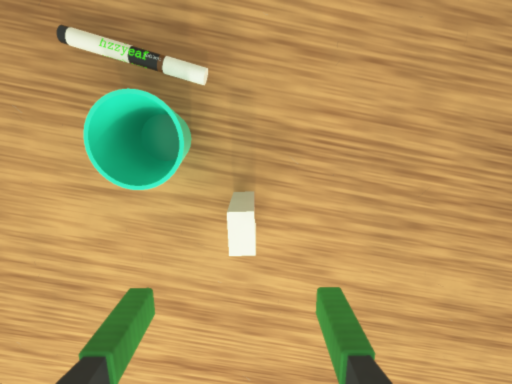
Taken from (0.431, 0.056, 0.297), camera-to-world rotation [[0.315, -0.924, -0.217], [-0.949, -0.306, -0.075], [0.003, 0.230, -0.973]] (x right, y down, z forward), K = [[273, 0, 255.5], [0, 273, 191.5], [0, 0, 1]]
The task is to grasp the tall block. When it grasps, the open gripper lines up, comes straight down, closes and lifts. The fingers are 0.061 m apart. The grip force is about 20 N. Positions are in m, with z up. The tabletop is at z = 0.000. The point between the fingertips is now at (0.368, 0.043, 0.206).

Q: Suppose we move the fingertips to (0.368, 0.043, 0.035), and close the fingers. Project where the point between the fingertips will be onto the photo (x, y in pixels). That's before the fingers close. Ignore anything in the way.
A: (247, 193)

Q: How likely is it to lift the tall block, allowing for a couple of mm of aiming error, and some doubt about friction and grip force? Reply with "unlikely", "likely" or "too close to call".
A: unlikely

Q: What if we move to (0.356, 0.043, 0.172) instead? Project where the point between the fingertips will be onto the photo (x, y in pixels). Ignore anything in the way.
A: (233, 279)

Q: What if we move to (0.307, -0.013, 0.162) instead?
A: (299, 366)

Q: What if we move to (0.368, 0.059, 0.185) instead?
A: (204, 262)

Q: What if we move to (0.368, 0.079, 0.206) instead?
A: (141, 274)

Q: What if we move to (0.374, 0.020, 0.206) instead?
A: (298, 303)

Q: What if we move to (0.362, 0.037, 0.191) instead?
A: (247, 296)

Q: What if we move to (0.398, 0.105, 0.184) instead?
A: (118, 165)

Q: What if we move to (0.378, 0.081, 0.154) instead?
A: (180, 207)
